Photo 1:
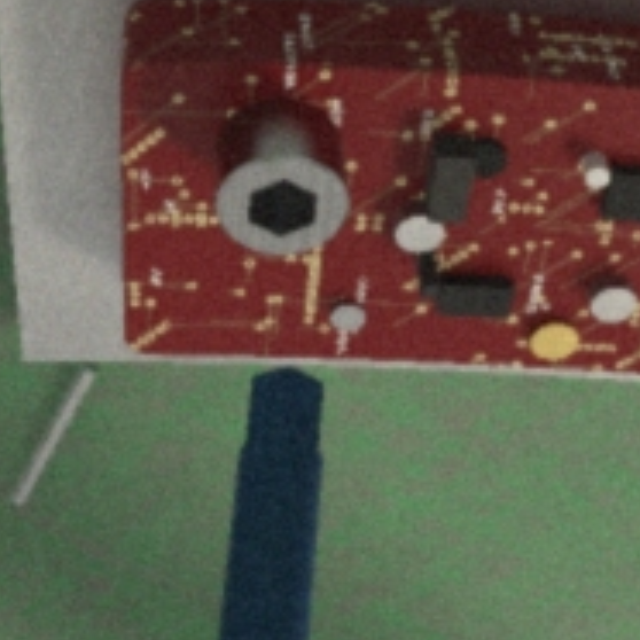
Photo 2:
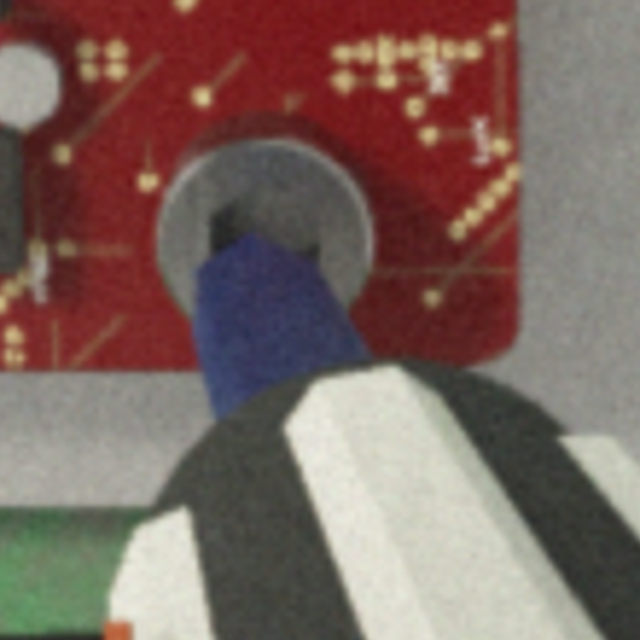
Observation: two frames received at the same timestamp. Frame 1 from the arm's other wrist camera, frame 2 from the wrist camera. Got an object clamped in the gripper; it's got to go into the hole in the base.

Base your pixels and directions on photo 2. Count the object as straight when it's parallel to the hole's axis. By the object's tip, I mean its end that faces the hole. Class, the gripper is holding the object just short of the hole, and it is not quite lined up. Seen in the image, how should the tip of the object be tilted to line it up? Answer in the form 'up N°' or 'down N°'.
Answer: up 4°
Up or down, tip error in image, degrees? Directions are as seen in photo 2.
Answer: Down 4°
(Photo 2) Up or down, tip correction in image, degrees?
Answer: Up 4°
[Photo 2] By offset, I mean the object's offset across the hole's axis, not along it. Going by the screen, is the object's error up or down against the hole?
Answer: The error is up on the screen.
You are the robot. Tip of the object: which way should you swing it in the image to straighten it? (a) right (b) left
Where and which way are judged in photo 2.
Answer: a
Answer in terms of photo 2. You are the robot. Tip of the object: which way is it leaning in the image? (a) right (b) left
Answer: b
